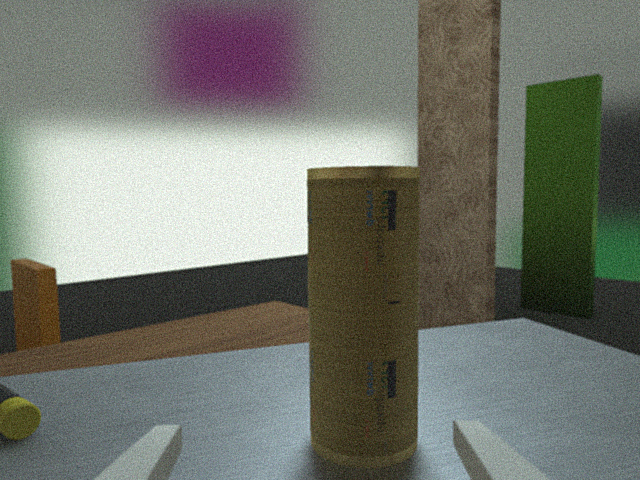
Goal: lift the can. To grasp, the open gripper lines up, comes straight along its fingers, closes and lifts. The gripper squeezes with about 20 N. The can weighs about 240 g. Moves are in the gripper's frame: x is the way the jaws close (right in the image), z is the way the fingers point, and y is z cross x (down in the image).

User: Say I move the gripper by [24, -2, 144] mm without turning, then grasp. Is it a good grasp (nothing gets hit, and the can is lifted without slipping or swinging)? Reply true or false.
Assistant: true

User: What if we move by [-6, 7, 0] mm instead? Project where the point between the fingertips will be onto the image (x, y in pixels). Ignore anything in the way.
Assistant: [294, 459]

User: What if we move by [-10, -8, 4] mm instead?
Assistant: [275, 395]

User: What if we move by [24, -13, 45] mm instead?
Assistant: [390, 330]

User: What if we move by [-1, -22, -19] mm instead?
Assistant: [311, 375]

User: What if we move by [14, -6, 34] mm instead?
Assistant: [362, 361]
